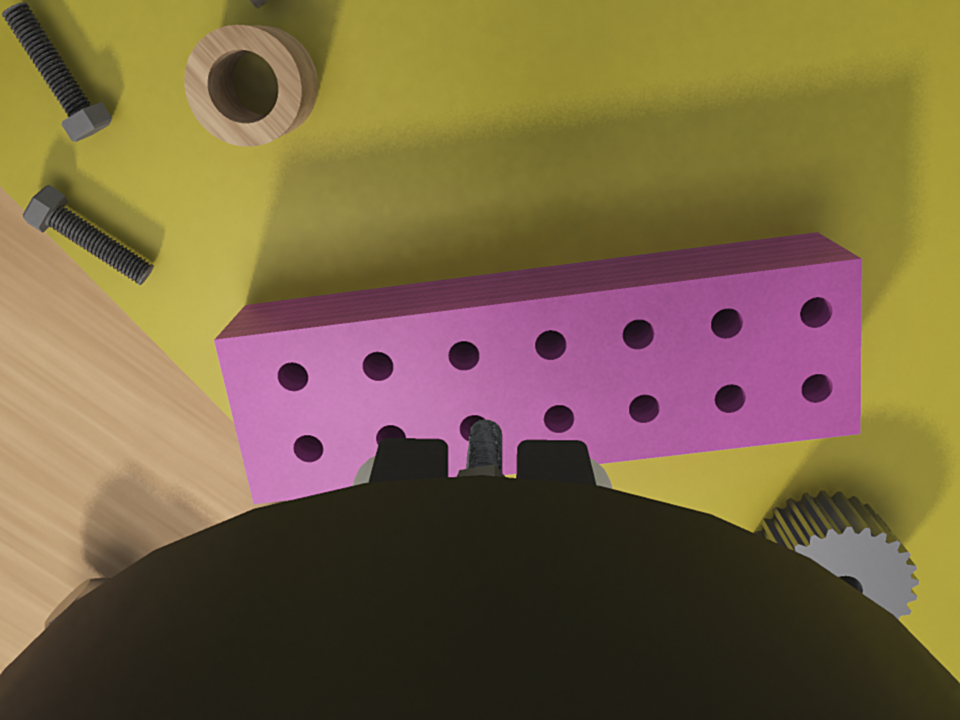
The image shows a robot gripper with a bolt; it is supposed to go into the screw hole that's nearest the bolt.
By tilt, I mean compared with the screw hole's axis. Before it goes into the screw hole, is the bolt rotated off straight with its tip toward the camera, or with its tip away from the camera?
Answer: It's rotated with its tip away from the camera.

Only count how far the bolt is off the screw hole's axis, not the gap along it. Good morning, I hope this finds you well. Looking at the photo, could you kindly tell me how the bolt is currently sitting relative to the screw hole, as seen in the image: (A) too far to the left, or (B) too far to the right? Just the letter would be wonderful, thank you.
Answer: B

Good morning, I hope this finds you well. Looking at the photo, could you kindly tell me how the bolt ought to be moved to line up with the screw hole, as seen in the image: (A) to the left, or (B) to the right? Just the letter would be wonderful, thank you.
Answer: A

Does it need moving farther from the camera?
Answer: No.

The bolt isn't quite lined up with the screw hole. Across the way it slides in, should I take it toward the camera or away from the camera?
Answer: toward

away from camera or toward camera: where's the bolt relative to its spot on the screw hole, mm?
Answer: away from camera, 1 mm
